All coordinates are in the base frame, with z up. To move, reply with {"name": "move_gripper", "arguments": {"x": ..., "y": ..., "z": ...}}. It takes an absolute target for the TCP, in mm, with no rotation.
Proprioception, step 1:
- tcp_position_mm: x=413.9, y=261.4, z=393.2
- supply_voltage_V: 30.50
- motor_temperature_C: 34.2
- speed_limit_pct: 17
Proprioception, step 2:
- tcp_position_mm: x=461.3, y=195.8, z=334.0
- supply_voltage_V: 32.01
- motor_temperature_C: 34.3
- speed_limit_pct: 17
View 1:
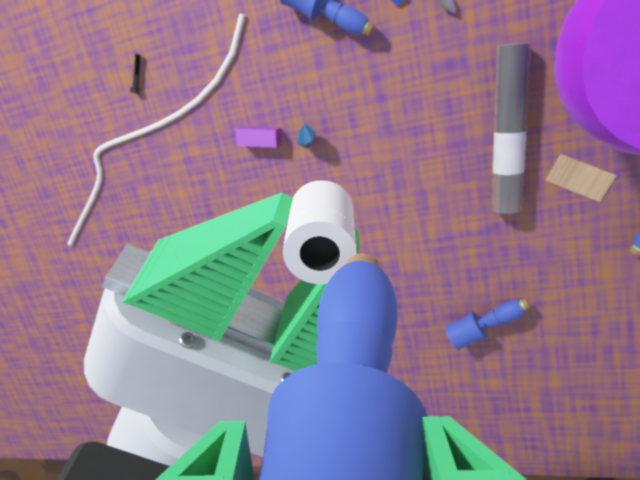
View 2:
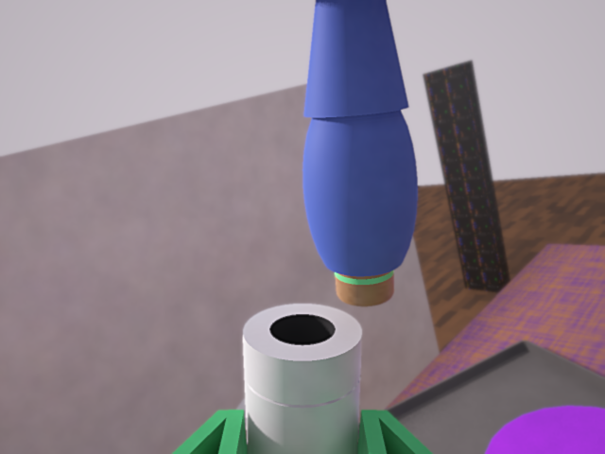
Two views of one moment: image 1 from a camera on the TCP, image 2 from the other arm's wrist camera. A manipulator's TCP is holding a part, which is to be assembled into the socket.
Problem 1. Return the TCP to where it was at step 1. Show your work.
Now at x=461.3, y=195.8, z=334.0
Move by x=-47.4, y=65.6, z=59.2
x: 461.3 - 47.4 = 413.9
y: 195.8 + 65.6 = 261.4
z: 334.0 + 59.2 = 393.2
Answer: {"name": "move_gripper", "arguments": {"x": 413.9, "y": 261.4, "z": 393.2}}
